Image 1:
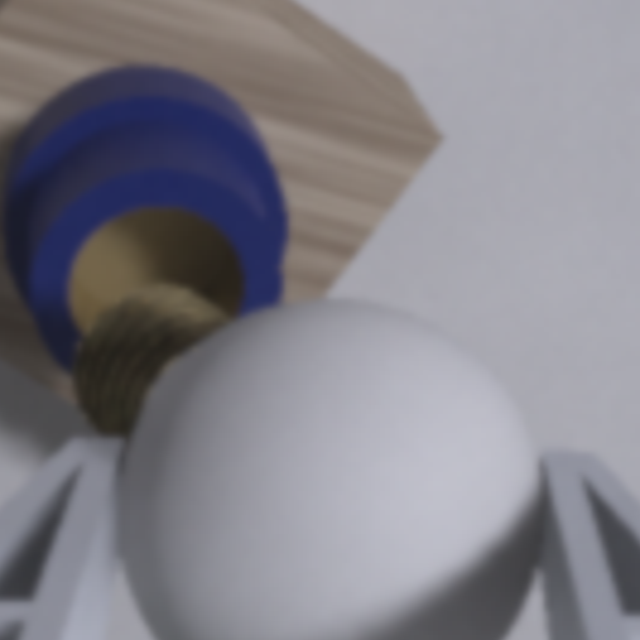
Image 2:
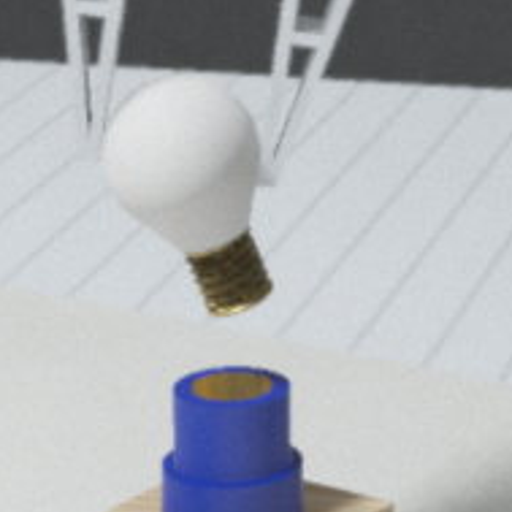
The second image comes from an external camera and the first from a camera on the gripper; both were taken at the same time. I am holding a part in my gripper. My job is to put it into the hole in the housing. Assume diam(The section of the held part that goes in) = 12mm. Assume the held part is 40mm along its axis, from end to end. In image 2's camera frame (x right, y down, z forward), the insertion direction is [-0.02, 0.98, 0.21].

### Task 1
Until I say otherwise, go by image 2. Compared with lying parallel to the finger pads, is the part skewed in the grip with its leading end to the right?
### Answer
yes

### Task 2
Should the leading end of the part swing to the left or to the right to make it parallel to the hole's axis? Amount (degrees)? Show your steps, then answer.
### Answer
Leading end at (241, 301)
30 mm back along its center line: (174, 136)
If it were straight, that would be at (239, 123)
The difference has a component of 65.5 px to the left
At about 6.3 px/mm, that's 65.5 / 6.3 = 10.4 mm
Its back end leans asin(10.4 / 30) = 20° that way, so its leading end points to the right
Final answer: left, 20°

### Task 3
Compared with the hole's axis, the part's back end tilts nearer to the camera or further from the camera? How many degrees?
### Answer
nearer, 1°
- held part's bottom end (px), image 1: (147, 363)
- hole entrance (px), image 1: (158, 288)
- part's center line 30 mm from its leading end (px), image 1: (355, 531)
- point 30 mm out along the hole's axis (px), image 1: (190, 456)
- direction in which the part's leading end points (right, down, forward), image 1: [-0.50, -0.22, 0.84]
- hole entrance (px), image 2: (231, 386)
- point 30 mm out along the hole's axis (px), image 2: (229, 211)
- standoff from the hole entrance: 14.6 mm
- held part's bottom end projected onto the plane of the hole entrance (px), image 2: (242, 386)
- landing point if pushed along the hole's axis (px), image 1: (135, 289)
